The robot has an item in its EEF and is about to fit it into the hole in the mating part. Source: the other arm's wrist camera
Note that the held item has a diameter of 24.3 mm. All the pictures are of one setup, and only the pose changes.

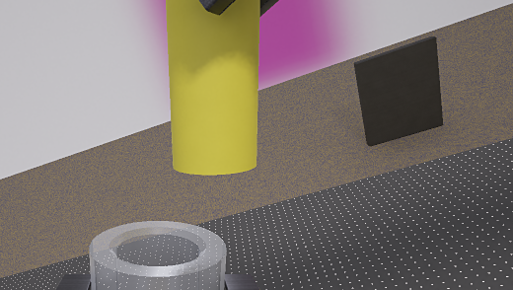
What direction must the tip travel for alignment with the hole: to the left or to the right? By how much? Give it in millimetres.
15.9 mm left
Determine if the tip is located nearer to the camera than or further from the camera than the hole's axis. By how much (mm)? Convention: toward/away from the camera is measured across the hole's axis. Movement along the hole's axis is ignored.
11.2 mm further
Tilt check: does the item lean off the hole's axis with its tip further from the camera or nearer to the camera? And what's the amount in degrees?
1° nearer
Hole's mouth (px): [157, 244]

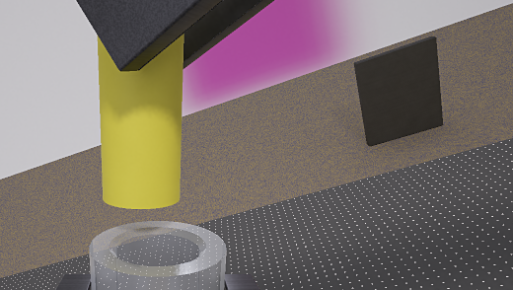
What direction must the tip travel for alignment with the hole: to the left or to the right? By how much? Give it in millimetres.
4.8 mm right
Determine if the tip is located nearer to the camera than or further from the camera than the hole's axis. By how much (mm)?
15.7 mm further
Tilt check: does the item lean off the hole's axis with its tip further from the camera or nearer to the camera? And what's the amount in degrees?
2° nearer
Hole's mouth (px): [157, 244]

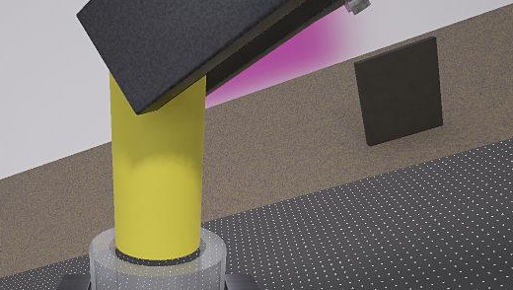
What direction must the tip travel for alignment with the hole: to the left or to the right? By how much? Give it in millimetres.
0.0 mm
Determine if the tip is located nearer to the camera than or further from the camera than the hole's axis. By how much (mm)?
0.0 mm
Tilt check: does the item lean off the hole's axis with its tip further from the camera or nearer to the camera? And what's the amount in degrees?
0°
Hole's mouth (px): [157, 244]
